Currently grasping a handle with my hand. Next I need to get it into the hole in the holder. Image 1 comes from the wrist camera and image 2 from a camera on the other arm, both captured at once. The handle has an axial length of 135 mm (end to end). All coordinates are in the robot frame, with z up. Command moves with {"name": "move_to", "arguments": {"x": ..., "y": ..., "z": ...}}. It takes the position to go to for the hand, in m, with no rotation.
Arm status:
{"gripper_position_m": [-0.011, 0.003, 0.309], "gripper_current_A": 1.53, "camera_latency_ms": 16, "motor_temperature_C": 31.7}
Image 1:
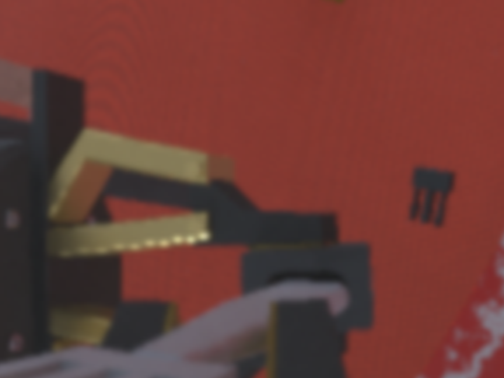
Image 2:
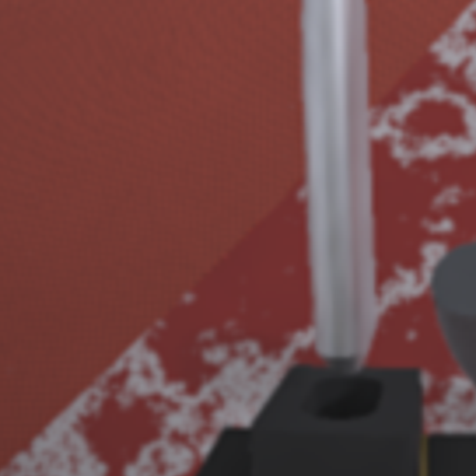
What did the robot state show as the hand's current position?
[-0.011, 0.003, 0.309]
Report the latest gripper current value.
1.53 A
